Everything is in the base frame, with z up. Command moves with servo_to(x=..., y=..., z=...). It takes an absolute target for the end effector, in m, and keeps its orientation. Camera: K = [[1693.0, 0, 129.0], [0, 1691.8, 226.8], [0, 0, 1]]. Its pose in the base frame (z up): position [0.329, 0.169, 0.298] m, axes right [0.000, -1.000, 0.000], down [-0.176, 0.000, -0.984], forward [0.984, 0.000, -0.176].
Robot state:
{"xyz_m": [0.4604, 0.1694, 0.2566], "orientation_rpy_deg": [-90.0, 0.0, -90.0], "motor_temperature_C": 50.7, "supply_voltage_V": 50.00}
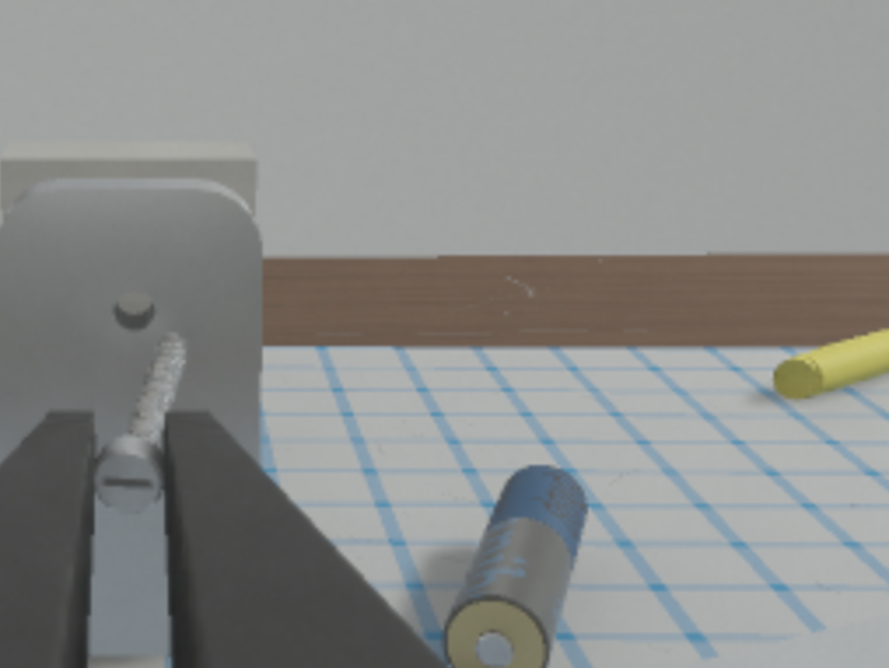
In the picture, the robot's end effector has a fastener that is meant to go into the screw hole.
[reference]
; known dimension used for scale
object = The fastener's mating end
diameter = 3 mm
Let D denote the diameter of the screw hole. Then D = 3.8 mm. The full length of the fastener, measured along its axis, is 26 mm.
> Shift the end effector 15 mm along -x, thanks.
servo_to(x=0.4454, y=0.1694, z=0.2566)
